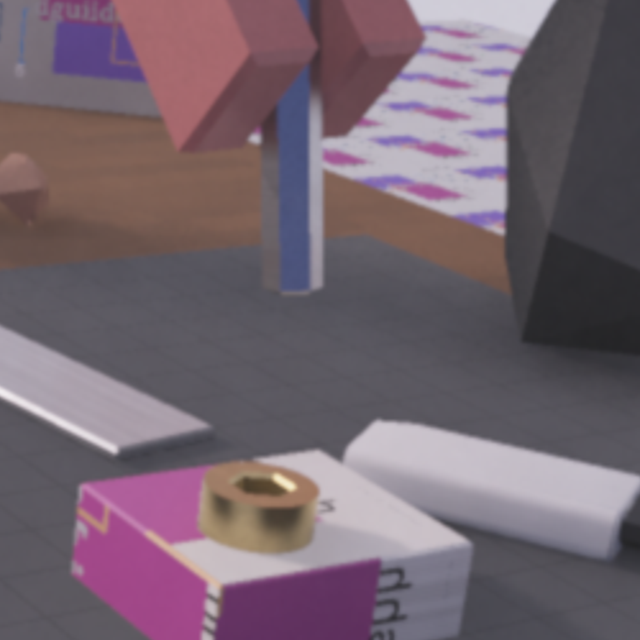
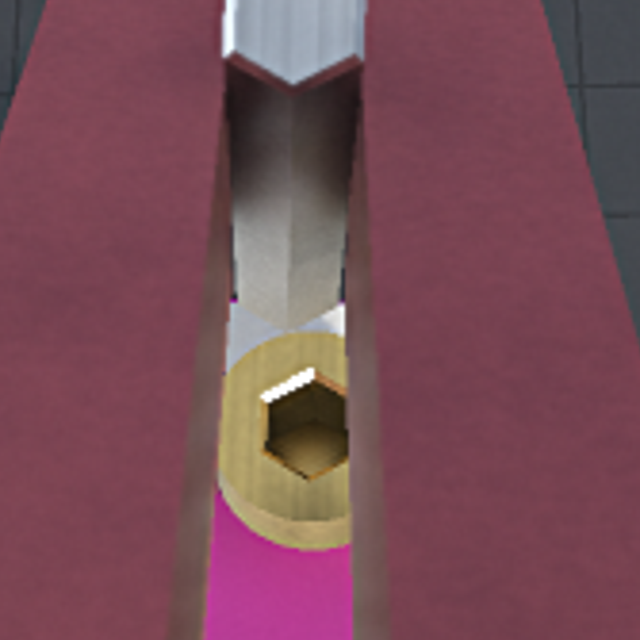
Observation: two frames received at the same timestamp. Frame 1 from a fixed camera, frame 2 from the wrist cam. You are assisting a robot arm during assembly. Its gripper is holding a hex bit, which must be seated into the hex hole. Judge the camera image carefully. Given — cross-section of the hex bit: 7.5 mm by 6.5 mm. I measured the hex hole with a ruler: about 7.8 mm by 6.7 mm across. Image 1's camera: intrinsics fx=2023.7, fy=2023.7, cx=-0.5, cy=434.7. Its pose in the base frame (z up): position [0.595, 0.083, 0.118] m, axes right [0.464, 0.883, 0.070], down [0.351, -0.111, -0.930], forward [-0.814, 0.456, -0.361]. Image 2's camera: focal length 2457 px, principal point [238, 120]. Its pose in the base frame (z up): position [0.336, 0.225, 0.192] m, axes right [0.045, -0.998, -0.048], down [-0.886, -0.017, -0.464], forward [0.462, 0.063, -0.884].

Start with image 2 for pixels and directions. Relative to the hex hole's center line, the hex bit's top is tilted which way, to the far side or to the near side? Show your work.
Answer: If it were straight, the hex bit would be seen about 24° from end-on
It's seen about 14° from end-on
Its top leans 24 - 14 = 10° to the near side, so its bottom points to the far side
Answer: Near side
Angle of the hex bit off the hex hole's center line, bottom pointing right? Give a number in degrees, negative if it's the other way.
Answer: -1
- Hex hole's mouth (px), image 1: [261, 484]
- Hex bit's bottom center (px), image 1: [292, 290]
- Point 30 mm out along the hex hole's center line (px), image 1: [289, 260]
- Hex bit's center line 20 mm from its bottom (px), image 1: [290, 128]
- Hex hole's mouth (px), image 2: [310, 424]
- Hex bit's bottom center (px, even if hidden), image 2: [288, 279]
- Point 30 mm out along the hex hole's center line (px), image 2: [300, 256]
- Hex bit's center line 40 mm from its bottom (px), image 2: [293, 77]
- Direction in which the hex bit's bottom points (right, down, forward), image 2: [0.01, 0.31, 0.95]
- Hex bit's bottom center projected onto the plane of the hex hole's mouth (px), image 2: [298, 421]
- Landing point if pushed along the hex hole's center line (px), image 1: [268, 483]
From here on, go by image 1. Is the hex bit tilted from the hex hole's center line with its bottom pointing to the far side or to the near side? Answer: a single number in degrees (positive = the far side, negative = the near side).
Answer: -6
